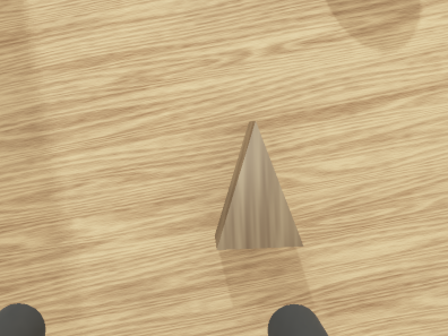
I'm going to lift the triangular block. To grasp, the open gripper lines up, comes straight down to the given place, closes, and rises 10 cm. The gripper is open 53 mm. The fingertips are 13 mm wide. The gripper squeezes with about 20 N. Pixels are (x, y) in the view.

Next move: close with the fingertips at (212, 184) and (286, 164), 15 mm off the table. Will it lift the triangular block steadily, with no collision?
Yes.
